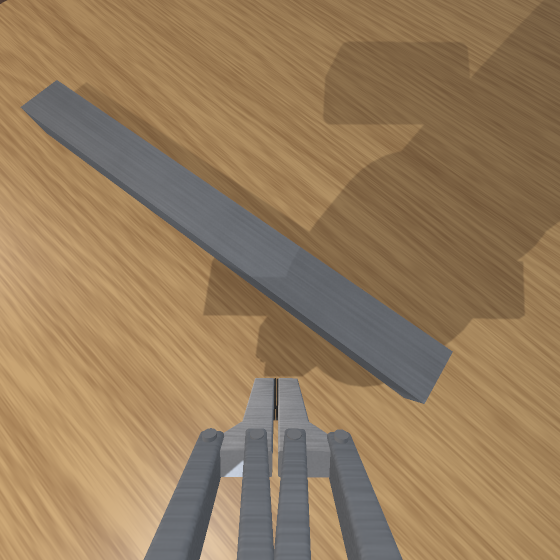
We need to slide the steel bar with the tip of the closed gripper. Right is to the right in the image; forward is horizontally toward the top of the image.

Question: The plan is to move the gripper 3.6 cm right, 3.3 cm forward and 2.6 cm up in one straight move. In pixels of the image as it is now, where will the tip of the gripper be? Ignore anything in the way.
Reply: (362, 307)

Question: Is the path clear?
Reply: Yes

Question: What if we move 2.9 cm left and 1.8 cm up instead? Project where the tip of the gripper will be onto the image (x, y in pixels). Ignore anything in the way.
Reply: (205, 391)

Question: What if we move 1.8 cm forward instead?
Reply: (276, 348)

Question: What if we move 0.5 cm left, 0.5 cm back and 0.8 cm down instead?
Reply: (265, 396)

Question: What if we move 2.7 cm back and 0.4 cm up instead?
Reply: (276, 455)

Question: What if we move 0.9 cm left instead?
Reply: (257, 387)

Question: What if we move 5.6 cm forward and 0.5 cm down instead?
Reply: (276, 277)
